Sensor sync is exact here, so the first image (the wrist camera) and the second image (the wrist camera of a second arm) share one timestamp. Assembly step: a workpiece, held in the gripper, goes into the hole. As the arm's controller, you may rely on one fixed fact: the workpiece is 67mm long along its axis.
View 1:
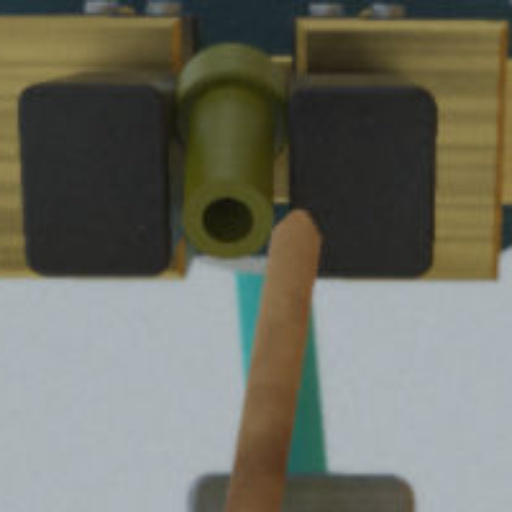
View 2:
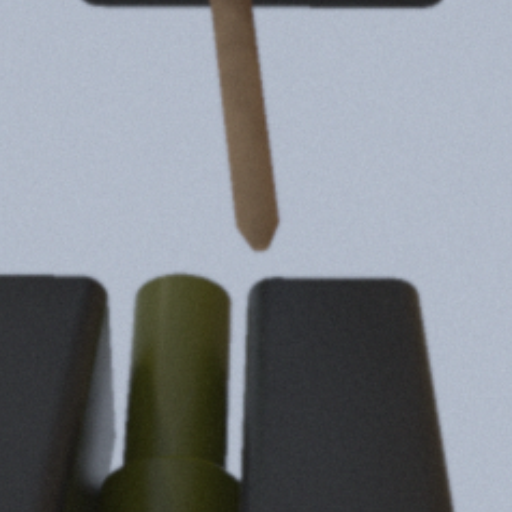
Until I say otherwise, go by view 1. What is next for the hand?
Tilt the workpiece's back end 6.6° right and 15.7° toward the camera, pivoting on its tip. Move the workpiece 6.1 mm left and 6.9 mm away from the camera. Then push it straight in.
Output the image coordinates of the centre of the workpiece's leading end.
(299, 216)
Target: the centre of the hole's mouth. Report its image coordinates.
(227, 220)
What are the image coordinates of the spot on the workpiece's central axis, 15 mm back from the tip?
(277, 356)
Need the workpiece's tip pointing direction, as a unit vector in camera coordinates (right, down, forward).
[0.10, -0.85, 0.52]
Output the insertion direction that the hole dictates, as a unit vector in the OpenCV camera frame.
[-0.03, -0.69, 0.73]
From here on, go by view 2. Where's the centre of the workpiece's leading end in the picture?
(260, 248)
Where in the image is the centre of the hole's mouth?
(183, 302)
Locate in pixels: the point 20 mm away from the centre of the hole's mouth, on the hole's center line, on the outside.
(192, 124)
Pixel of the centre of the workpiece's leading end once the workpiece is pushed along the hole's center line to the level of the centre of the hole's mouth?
(259, 349)
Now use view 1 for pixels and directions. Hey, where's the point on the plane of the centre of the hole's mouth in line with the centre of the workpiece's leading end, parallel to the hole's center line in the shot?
(298, 151)
